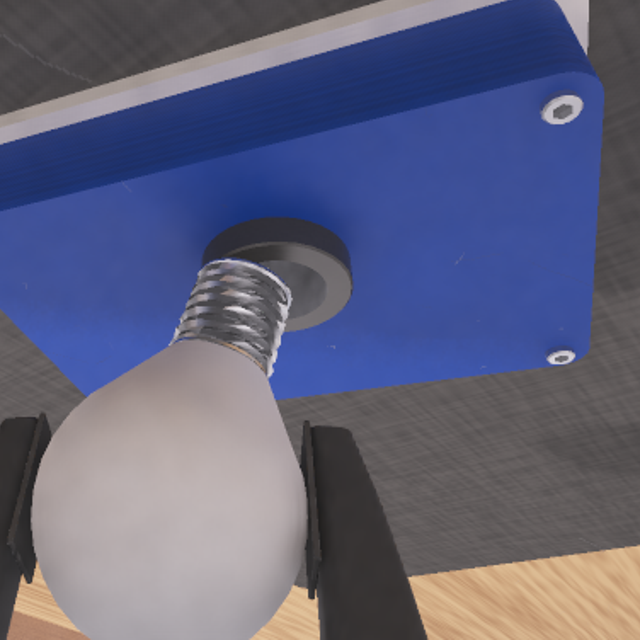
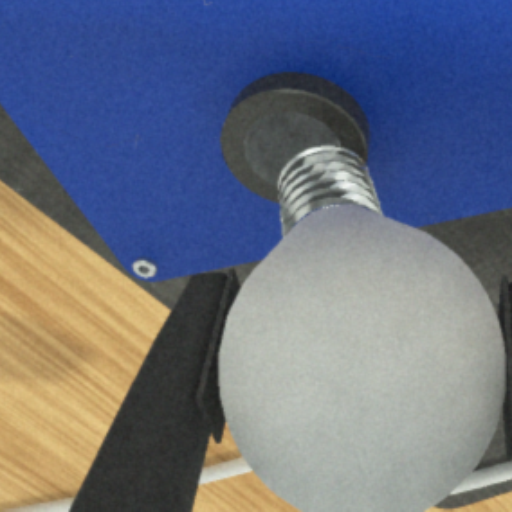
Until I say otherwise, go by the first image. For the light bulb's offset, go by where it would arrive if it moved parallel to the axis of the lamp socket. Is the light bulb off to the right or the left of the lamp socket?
It's off to the left.
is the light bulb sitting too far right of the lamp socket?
no
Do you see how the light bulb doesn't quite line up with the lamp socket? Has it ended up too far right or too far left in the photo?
It's ended up too far left.
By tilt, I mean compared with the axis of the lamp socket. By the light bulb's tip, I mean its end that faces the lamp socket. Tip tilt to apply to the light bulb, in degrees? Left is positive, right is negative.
+15.7°
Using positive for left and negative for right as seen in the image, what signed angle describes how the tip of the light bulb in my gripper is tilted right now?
-15.7°
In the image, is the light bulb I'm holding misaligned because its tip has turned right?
Yes
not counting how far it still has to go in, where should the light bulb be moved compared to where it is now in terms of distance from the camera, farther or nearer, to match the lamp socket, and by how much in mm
farther, 4.7 mm
